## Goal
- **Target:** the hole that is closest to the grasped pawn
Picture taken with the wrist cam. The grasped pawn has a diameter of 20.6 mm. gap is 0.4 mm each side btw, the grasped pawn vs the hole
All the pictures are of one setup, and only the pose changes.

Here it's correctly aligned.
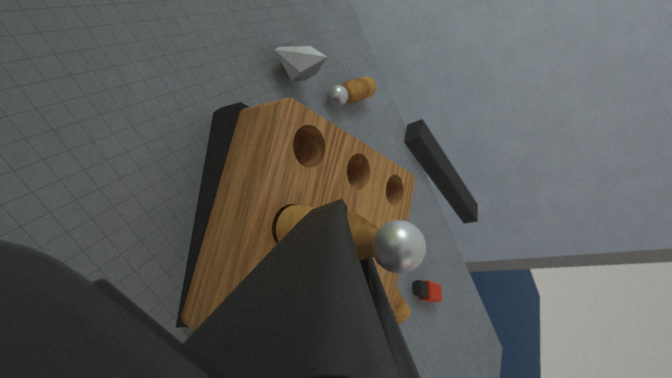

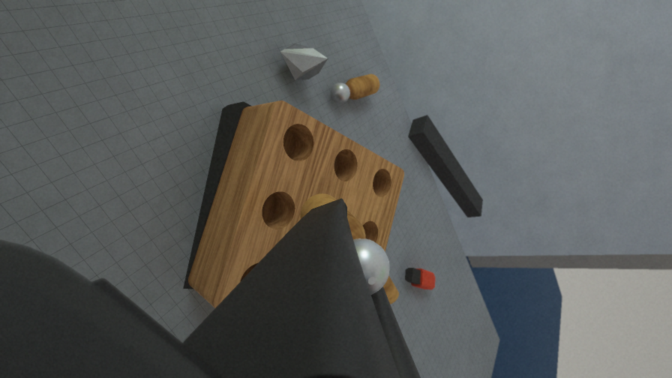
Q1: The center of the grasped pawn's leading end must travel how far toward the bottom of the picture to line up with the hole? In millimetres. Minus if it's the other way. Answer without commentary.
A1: 3.7
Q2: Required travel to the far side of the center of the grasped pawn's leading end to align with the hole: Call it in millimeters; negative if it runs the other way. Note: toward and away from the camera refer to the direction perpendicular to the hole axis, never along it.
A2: -3.3
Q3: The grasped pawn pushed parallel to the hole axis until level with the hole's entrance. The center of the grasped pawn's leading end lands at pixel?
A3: [285, 205]
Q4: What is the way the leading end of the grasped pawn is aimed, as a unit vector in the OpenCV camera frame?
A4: [-0.30, -0.24, 0.92]

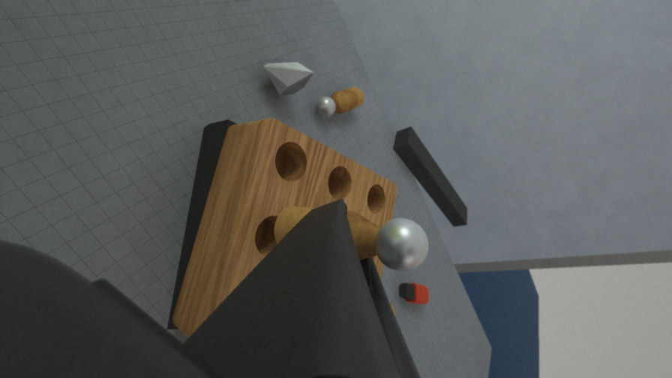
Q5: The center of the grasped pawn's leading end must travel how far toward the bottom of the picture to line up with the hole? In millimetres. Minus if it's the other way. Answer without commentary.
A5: 5.5
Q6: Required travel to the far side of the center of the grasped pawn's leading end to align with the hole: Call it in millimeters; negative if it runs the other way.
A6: 5.1
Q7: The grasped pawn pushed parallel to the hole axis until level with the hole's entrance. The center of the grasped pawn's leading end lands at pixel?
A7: [267, 223]
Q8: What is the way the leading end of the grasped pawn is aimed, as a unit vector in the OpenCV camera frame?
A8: [-0.77, -0.02, 0.63]
